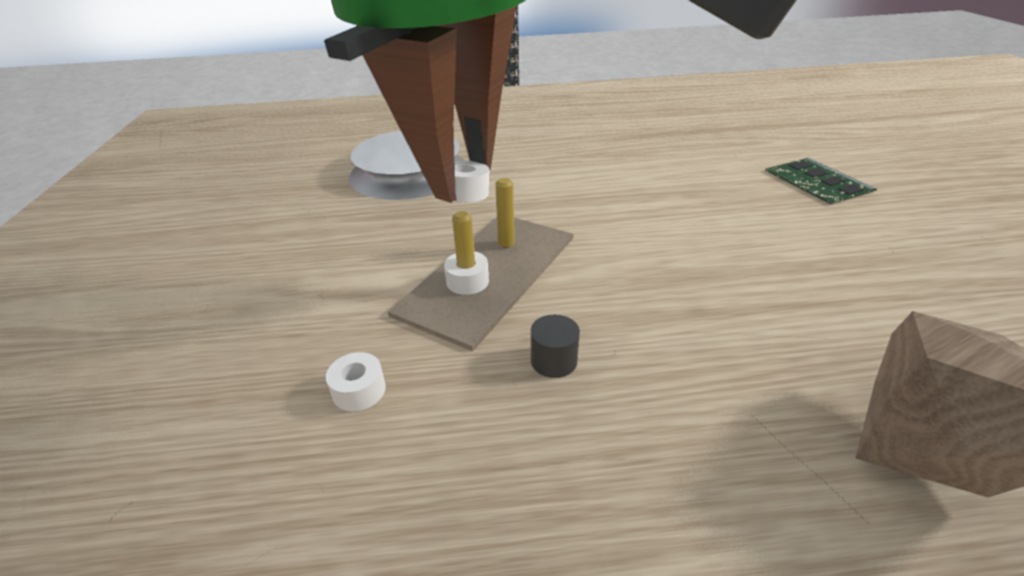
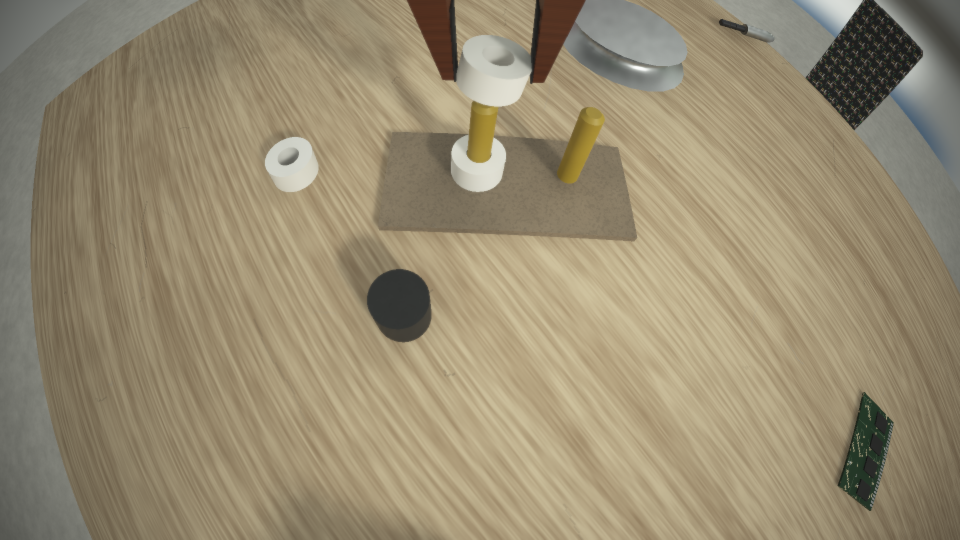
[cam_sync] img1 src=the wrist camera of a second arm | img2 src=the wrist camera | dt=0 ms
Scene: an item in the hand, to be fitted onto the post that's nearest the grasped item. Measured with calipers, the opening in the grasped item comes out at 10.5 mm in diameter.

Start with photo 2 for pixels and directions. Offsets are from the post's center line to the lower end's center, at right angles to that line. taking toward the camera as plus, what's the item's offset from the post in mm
+2.6 mm
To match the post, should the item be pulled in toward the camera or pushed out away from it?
Pushed out
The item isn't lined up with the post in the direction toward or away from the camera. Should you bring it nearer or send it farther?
Farther
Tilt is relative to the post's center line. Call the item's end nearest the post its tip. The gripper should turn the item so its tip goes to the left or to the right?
So the tip goes to the right.
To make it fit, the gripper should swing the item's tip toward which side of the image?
Right
